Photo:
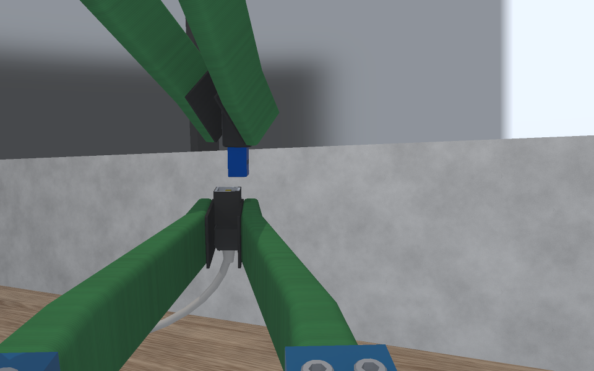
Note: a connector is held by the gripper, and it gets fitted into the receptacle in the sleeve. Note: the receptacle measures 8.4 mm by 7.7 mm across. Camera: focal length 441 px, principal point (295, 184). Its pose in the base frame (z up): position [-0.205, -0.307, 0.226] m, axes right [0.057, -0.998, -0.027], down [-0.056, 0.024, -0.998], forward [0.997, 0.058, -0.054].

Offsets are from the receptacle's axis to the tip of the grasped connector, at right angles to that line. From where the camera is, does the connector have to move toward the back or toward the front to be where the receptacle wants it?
front
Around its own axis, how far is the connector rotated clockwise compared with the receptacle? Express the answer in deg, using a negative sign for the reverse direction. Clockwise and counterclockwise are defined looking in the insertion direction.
6
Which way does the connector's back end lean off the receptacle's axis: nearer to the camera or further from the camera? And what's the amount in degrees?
0°
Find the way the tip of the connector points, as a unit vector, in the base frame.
[0.12, 0.04, -0.99]
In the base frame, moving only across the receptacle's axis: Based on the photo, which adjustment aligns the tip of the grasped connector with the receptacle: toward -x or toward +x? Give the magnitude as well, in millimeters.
-x, 6 mm
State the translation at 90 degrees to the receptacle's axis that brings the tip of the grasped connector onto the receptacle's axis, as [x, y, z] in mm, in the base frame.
[-5.5, 3.5, -0.5]
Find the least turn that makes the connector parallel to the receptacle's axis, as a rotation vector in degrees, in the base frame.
[0, 0, 0]
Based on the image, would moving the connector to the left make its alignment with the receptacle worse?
No
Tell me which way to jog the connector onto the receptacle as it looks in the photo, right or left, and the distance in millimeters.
Left, 4 millimeters
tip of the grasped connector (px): (238, 175)
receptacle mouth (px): (227, 189)
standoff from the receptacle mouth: 5 mm
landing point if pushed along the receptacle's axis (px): (239, 186)
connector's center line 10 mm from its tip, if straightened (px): (238, 151)
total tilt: 0°
